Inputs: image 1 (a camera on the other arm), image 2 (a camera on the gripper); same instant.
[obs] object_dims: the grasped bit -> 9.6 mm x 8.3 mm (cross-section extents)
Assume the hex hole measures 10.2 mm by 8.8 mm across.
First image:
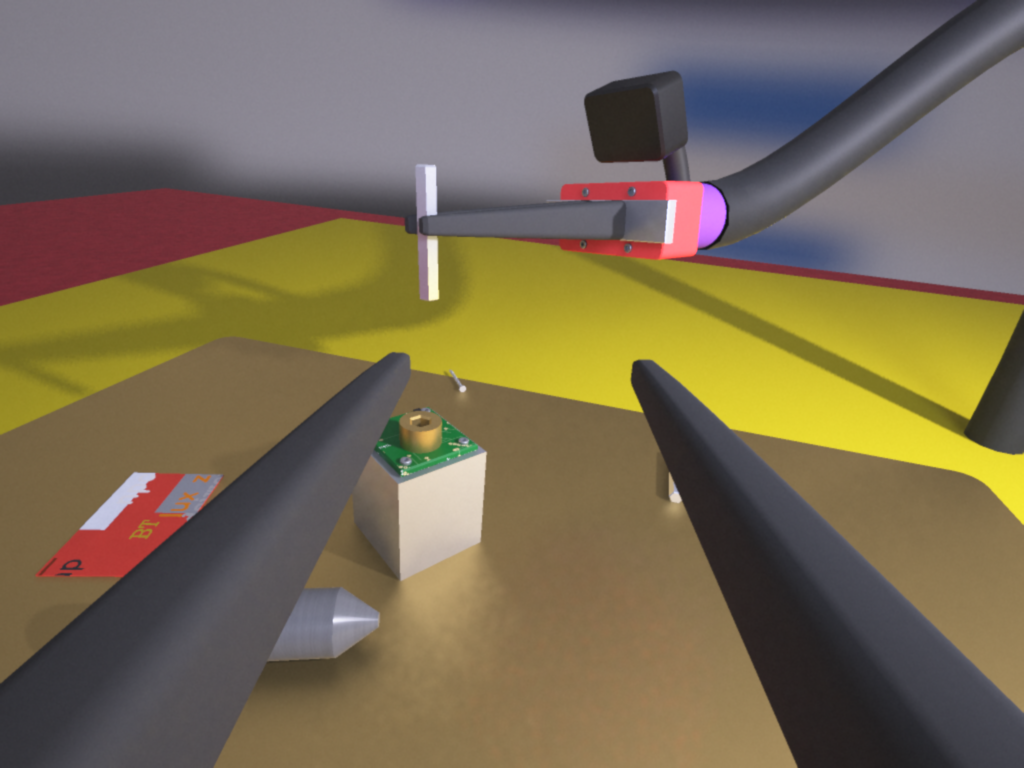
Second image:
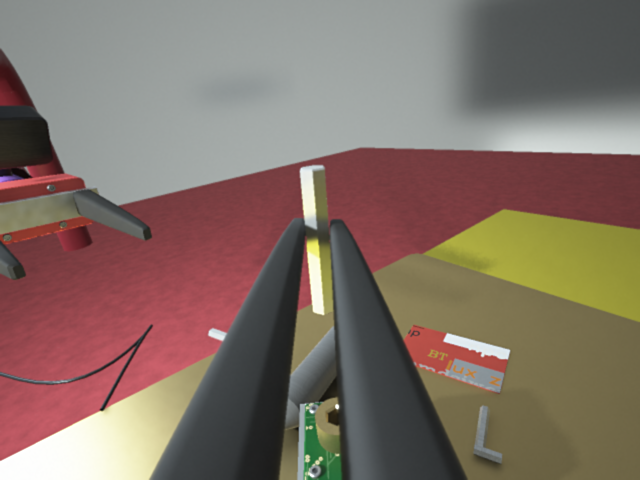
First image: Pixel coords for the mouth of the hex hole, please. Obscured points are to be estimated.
(420, 420)
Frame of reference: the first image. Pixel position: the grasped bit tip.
(429, 298)
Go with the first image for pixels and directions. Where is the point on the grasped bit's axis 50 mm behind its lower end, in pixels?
(426, 182)
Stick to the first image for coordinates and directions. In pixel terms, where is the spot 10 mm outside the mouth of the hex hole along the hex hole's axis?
(420, 403)
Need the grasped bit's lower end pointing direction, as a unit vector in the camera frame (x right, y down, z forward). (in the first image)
[-0.04, 0.90, 0.43]
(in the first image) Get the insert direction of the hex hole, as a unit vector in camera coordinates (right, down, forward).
[-0.08, 0.89, 0.44]
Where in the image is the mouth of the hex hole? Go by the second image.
(336, 415)
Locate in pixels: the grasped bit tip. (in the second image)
(323, 309)
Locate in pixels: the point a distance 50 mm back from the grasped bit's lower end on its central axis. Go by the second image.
(314, 186)
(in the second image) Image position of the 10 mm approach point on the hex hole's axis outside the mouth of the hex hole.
(334, 399)
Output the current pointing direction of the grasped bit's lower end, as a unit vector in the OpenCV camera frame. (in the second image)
[0.08, 0.93, 0.36]
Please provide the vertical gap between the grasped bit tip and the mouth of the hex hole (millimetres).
63.4 mm
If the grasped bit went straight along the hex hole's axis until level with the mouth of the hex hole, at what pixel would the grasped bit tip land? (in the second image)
(338, 423)
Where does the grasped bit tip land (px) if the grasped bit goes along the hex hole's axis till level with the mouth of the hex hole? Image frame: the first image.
(428, 418)
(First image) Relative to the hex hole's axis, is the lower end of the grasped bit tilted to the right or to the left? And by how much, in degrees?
Right, 2°
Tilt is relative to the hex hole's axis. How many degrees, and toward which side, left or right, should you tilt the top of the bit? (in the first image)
2 degrees, right
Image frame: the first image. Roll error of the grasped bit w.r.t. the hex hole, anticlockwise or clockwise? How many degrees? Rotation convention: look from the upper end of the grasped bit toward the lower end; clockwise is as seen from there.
Clockwise, 2°
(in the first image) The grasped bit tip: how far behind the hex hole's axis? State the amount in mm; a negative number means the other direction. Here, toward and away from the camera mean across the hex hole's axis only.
2.8
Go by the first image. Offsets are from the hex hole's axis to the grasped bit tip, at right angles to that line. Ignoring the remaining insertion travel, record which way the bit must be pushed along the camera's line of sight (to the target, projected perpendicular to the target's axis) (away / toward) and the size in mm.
Toward, 2.8 mm
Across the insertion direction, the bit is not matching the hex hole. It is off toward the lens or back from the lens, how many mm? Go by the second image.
Toward the lens, 4.6 mm.
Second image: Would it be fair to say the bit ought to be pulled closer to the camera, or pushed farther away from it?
pushed
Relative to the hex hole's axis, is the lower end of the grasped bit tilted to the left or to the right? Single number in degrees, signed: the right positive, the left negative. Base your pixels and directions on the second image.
-2
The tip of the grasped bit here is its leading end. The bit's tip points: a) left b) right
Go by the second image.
a
